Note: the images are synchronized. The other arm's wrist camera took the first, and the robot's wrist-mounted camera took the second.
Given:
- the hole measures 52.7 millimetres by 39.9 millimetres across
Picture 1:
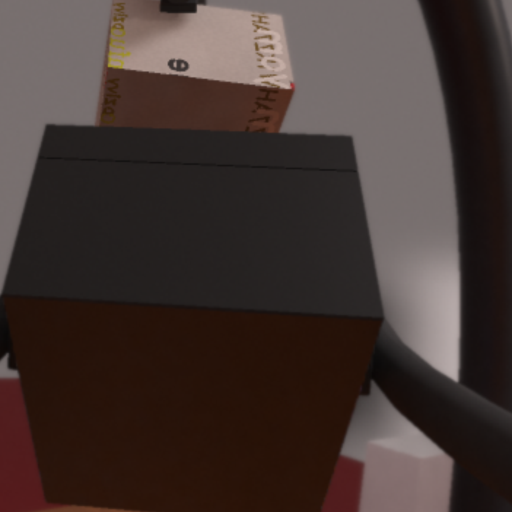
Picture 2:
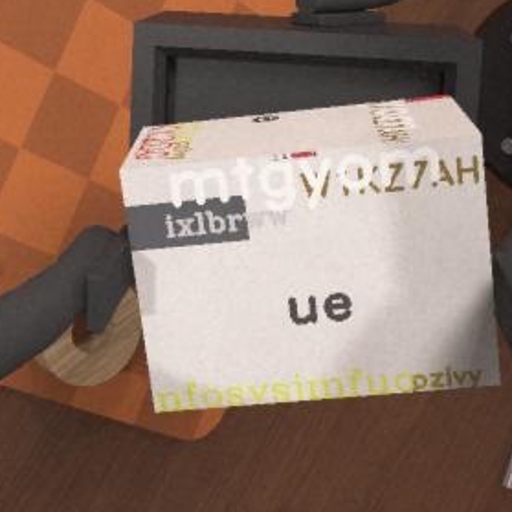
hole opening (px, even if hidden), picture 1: [190, 255]
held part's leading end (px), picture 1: [178, 166]
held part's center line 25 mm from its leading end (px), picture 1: [177, 93]
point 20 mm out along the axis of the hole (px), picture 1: [193, 186]
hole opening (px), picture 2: [296, 168]
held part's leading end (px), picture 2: [306, 219]
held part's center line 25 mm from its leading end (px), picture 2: [311, 277]
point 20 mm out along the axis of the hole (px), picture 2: [293, 193]
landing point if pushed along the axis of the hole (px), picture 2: [309, 186]
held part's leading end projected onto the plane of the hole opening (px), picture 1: [173, 246]

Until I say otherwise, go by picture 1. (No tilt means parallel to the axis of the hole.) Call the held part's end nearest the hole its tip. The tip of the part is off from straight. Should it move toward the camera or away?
toward

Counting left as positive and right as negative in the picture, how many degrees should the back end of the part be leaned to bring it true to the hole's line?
-3.5°

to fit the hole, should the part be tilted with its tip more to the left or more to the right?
left

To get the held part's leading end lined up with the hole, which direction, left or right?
right

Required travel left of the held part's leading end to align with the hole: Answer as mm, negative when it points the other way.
-3.4

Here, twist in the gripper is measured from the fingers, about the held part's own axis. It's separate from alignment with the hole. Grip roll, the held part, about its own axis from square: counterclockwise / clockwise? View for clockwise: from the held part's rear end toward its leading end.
counterclockwise

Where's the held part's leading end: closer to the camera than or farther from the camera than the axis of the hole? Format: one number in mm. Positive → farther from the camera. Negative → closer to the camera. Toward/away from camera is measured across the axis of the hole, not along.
-2.5

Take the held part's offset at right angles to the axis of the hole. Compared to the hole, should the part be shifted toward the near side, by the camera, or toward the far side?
Toward the far side, 2.5 mm.

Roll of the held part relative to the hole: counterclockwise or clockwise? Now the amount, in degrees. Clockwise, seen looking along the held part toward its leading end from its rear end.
counterclockwise, 9.4 degrees

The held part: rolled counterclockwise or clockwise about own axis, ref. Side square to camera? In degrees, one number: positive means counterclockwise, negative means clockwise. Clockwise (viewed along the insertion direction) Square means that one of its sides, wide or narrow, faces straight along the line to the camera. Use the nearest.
11.3
